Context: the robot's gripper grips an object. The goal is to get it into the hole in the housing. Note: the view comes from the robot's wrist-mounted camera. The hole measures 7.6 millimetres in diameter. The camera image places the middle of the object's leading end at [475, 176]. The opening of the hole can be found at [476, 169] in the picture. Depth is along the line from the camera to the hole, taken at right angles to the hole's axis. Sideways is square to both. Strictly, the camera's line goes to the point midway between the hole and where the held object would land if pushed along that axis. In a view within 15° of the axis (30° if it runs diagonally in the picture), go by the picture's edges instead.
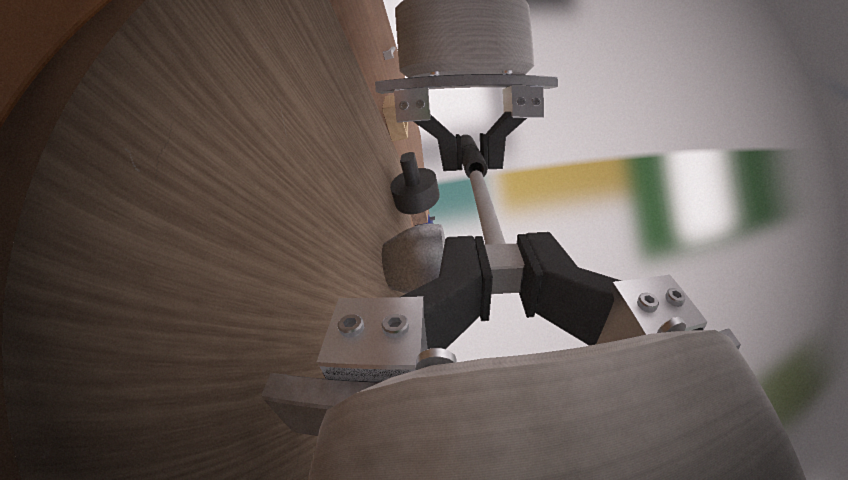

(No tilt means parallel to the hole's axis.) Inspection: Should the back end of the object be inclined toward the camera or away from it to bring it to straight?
The back end should be inclined 2° toward the camera.
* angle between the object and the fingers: 3 deg
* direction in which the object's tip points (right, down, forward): [0.04, -0.55, 0.83]
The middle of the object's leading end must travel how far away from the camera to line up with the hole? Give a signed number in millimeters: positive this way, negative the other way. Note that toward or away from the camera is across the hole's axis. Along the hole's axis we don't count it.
-0.4
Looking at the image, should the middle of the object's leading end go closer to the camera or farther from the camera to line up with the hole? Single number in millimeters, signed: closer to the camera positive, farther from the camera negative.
0.4
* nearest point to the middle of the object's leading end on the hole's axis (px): [478, 174]
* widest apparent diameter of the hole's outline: 15 px
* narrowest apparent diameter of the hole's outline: 15 px
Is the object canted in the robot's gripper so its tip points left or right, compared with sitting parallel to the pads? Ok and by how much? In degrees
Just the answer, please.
1 deg right
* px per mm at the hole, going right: 2.1
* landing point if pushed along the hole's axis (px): [474, 171]
